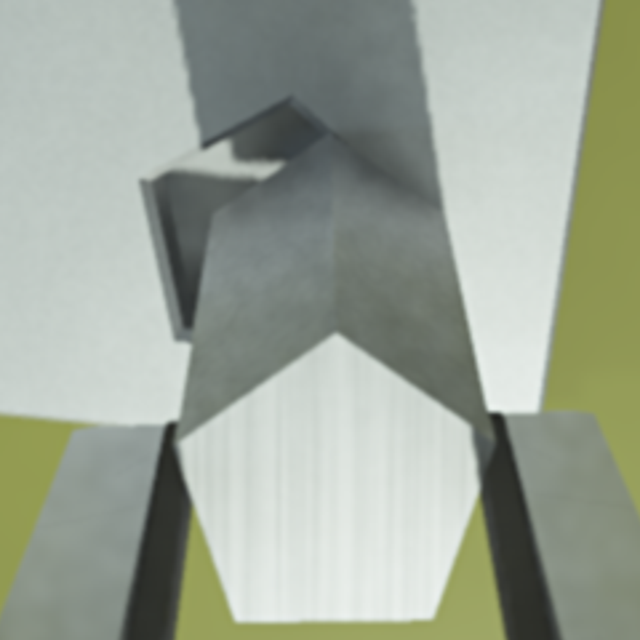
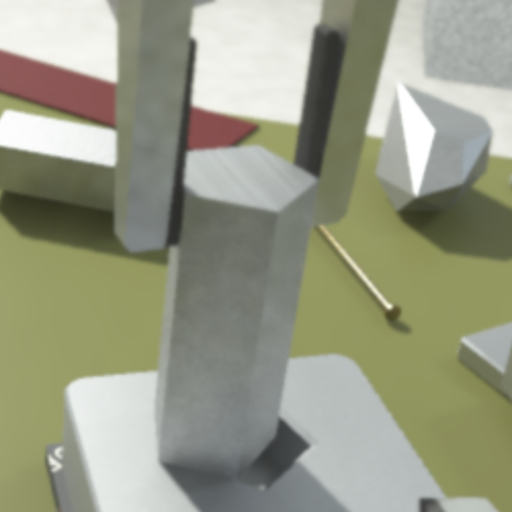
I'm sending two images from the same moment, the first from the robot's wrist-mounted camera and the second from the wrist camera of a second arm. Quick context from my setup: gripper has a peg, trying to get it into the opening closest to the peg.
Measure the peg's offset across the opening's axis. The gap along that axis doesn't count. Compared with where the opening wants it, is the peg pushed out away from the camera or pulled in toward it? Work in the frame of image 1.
Pushed out

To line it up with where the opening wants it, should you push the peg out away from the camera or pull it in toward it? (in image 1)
Pull in

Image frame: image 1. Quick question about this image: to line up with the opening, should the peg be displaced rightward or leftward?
It should be displaced leftward.

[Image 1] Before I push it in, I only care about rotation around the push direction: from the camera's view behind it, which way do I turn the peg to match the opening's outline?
Clockwise

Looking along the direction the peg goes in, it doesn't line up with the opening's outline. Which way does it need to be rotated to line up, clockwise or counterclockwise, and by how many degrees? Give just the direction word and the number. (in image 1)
clockwise 7
